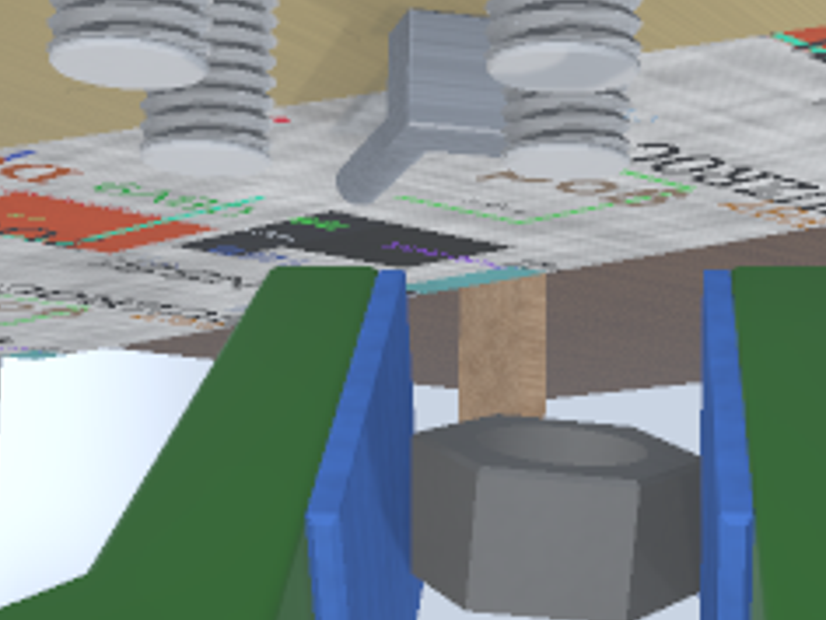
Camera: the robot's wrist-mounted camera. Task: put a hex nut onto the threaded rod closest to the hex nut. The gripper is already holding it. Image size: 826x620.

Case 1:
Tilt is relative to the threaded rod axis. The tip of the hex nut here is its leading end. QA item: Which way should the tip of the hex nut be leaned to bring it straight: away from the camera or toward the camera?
The tip should be leaned 17.5° away from the camera.
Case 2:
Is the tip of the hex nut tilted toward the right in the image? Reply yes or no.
yes
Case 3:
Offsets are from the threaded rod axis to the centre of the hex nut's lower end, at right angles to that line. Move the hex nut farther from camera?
No
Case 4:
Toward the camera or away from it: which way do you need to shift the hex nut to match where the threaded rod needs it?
Toward
